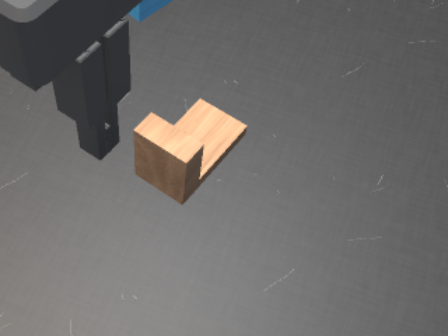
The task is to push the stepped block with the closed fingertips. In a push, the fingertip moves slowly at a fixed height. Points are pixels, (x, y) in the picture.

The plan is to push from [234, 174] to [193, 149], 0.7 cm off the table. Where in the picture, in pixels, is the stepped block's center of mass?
[180, 152]

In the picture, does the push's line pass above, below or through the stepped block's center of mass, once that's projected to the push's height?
Above it

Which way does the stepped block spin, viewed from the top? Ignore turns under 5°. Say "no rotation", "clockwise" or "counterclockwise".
counterclockwise
